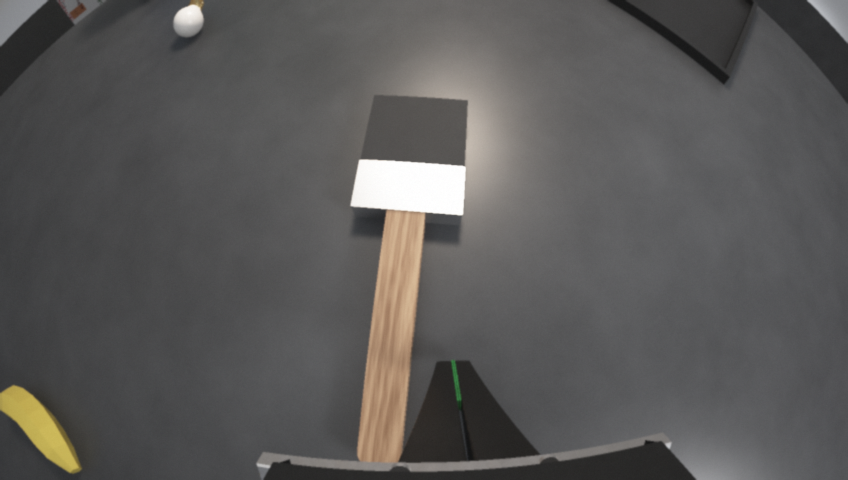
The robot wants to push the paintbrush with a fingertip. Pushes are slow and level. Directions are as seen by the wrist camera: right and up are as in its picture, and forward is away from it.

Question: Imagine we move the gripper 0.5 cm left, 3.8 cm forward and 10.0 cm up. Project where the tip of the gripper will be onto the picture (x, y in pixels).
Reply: (439, 150)

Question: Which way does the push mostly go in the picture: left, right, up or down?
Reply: up

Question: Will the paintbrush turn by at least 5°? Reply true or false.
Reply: true
